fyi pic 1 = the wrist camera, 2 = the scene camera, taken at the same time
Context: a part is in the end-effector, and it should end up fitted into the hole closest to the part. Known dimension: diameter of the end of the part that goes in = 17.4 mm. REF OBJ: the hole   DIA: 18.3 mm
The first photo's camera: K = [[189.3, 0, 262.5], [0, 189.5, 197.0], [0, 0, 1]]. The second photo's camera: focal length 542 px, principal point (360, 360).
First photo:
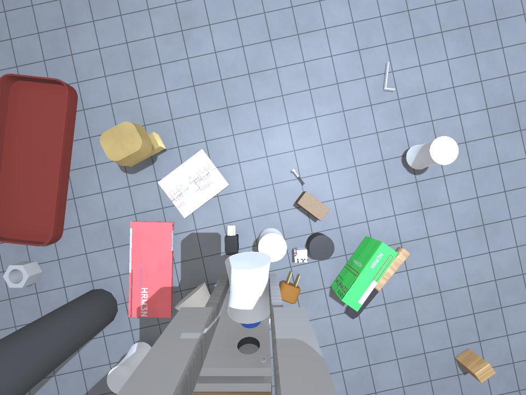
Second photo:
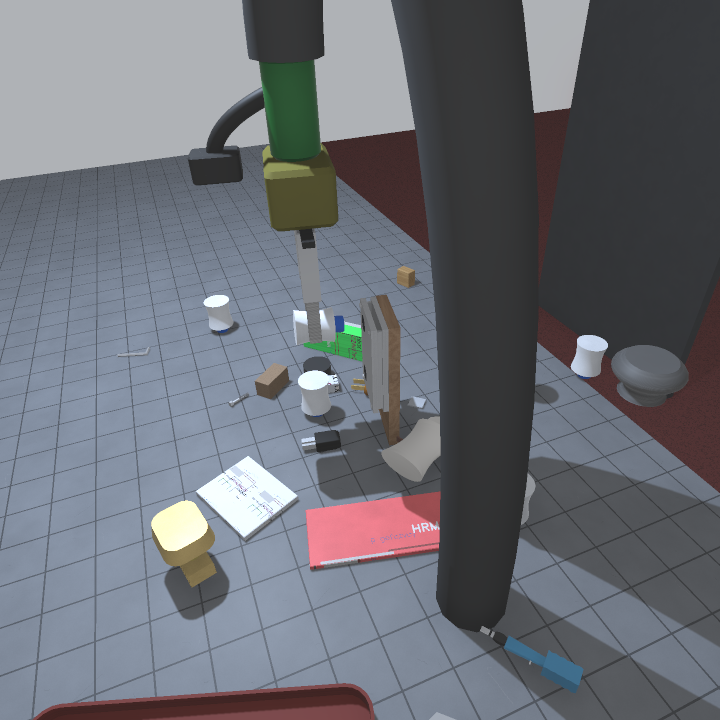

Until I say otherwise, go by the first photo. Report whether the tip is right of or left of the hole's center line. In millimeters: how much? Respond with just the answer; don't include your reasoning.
1.8 mm right

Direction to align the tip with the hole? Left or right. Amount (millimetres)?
1.8 mm left

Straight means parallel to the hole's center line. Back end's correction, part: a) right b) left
a

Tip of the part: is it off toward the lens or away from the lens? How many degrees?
Away from the lens, 3°

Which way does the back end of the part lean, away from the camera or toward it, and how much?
Toward the camera, 3 degrees.

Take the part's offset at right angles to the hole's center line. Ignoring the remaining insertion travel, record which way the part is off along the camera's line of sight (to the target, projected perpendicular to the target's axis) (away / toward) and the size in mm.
Toward, 1.7 mm

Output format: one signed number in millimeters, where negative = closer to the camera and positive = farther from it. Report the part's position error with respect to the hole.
-1.7
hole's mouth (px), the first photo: (248, 345)
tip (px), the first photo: (250, 320)
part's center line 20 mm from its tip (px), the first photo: (249, 296)
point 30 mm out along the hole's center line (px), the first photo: (248, 308)
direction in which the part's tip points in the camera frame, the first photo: [0.04, 1.00, 0.06]
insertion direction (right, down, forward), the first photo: [0.00, 1.00, 0.00]
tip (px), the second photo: (343, 323)
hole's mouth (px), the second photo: (363, 323)
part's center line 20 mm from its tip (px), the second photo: (324, 325)
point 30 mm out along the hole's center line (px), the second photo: (334, 326)
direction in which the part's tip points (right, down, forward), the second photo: [0.98, -0.10, 0.18]
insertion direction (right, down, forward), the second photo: [0.99, -0.12, 0.11]
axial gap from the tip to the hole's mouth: 20.9 mm
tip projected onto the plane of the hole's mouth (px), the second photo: (363, 321)
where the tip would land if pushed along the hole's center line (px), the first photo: (250, 346)
